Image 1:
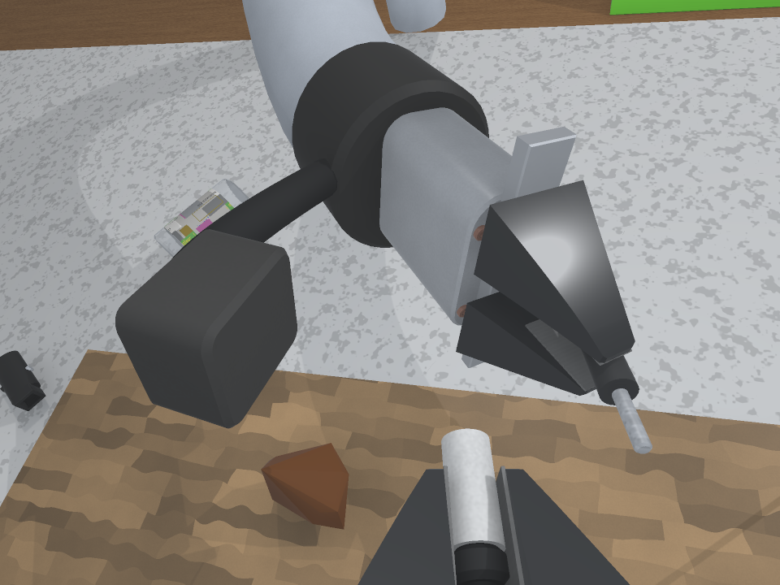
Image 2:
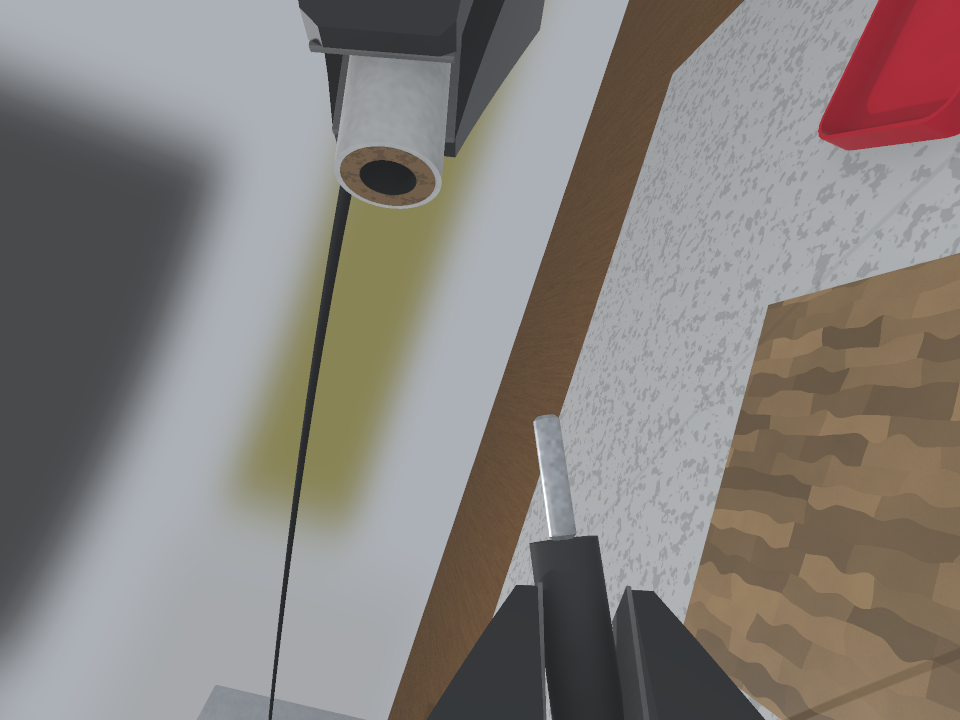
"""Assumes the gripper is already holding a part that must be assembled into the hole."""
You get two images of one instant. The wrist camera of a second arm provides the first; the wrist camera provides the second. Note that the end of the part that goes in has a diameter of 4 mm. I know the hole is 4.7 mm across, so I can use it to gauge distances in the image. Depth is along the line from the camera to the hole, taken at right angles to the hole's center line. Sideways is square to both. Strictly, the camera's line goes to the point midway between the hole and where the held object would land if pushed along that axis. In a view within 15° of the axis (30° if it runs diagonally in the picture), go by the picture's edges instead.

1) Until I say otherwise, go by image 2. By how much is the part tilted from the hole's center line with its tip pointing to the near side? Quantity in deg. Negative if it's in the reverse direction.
+4
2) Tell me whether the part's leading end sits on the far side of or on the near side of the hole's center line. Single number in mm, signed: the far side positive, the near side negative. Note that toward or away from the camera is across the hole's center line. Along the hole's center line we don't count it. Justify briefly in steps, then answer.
Image 2: tip at (545, 416), hole at (388, 178)
Image 1: tip at (644, 450), hole at (465, 441)
Let g be the gap along the axis, d the offset away from image 2's camera, and s the offset to the right in image 2
s ≈ 18.1 mm
In image 2 it looks 30.0 mm out along the axis: 0.82 g + 0.56 d - 0.12 s = 30.0
In image 1 it looks 40.2 mm across the axis (right is positive): 0.98 d - 0.2 s = 40.2
Solving: g = 8.7 mm, d = 44.7 mm
Answer: +44.7
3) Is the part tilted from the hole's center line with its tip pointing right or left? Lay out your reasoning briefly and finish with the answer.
Tip at (545, 416)
30 mm back along its center line: (576, 628)
If it were straight, that would be at (542, 632)
The difference has a component of 34.9 px right
At about 7.3 px/mm, that's 34.9 / 7.3 = 4.8 mm
Its back end leans asin(4.8 / 30) = 9° that way, so its tip points left
Answer: left
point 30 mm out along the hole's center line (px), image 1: (452, 322)
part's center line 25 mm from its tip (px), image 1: (610, 373)
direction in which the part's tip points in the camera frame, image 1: [-0.05, 0.59, -0.81]
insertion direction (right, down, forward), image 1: [0.00, 0.71, -0.70]
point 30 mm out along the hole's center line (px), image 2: (346, 553)
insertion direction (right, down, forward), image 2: [0.04, -0.95, 0.30]
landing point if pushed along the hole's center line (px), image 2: (546, 362)
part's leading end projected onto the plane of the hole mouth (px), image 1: (658, 487)
